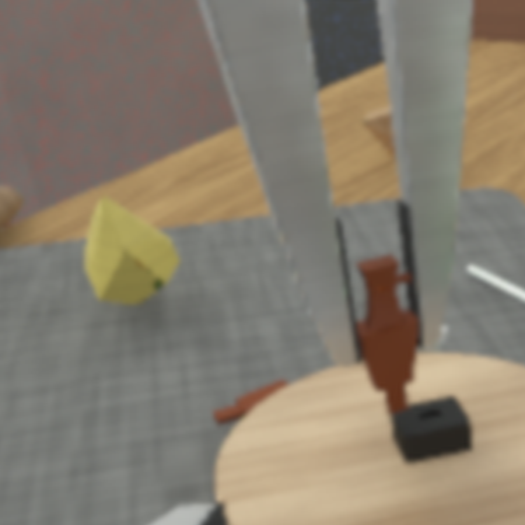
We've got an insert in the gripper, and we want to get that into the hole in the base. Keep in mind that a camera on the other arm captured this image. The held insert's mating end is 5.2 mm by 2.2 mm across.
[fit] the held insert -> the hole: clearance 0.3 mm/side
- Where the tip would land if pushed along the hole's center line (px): [397, 419]
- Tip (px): [396, 409]
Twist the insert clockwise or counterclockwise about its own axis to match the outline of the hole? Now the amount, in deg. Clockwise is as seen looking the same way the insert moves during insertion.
Hard to tell from this view: probably between 42° clockwise and 25° counterclockwise. A closer look or another angle would help.
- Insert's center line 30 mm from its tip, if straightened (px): [385, 284]
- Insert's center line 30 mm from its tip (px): [380, 285]
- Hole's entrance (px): [430, 413]
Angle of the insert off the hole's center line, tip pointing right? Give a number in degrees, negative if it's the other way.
2
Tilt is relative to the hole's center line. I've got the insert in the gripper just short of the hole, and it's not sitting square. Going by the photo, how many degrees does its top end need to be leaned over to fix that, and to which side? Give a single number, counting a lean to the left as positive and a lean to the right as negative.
-2°
